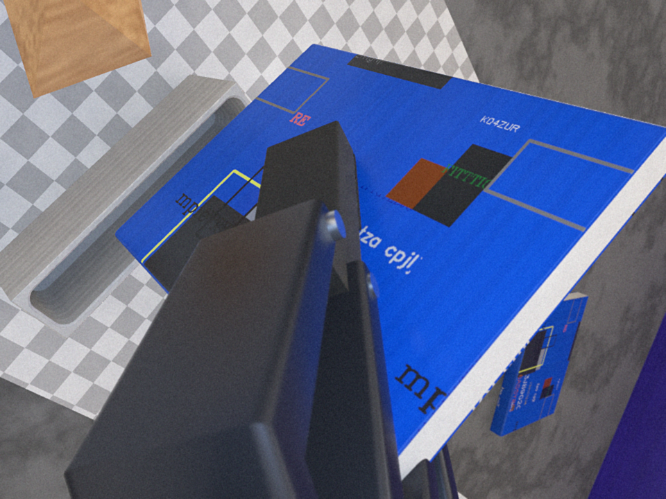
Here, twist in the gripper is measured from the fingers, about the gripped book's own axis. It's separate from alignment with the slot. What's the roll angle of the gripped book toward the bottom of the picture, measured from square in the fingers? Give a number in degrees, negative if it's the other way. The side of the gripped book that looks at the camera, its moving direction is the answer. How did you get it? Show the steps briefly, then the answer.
Across its leading end, its midline runs from (125, 245) to (322, 55)
Square in the fingers, that would run from (117, 237) to (327, 65)
So it's rolled about 5° toward the bottom of the picture
Answer: 5

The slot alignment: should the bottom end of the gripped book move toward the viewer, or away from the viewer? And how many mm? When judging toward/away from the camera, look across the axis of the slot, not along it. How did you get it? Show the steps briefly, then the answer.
Leading end at (228, 146), slot at (154, 207)
Gap along the axis ≈ 14.3 mm
Pushed straight in, it lands at (206, 139)
Its miss has a component of 20.3 px away from the viewer
Scale that way ≈ 2.87 px/mm
Offset = 20.3 / 2.87 = 7.1 mm
Answer: 7.1 mm toward

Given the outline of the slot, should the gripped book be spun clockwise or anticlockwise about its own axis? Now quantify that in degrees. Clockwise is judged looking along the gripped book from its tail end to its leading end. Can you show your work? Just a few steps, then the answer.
Across its leading end, its midline runs from (125, 245) to (322, 55)
Matched to the slot, that would run from (123, 243) to (323, 58)
So it's rolled about 1° anticlockwise
Answer: 1° clockwise

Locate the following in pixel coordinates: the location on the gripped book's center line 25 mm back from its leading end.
(271, 170)

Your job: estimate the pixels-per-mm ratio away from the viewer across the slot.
2.9

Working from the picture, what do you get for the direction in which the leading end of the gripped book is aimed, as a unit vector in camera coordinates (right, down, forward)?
[-0.60, -0.39, 0.70]

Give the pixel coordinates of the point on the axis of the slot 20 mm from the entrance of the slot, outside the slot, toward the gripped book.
(183, 223)
